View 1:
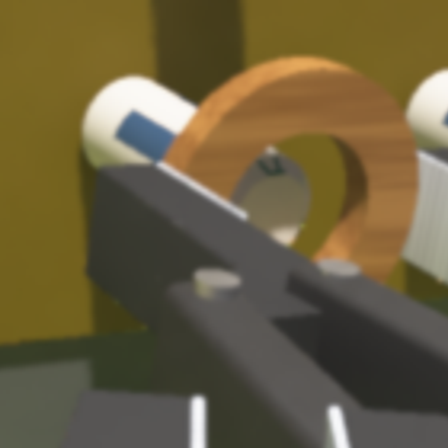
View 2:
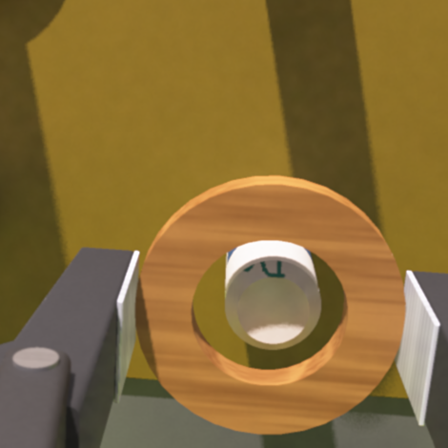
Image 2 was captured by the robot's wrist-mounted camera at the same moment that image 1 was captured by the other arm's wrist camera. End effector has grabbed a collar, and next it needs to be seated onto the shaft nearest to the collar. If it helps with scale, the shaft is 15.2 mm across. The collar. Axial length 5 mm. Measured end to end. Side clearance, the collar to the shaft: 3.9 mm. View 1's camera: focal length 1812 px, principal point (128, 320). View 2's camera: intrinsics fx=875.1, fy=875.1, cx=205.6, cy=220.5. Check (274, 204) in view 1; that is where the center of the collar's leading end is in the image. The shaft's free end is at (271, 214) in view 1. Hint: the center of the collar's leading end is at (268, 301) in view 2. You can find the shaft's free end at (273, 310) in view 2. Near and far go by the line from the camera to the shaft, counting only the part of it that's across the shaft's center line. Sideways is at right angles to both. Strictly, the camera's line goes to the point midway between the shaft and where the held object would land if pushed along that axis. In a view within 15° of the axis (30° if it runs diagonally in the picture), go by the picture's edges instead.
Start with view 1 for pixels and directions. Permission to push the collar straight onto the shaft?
Yes. It's lined up and straight, so push it straight on.
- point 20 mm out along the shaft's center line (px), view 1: (362, 269)
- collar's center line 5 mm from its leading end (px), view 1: (296, 217)
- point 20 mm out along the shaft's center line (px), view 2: (279, 369)
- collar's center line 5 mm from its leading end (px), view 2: (269, 314)
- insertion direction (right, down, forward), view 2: [0.04, -0.29, 0.96]
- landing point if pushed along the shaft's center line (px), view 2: (267, 297)
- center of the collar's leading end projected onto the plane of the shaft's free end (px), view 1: (267, 200)
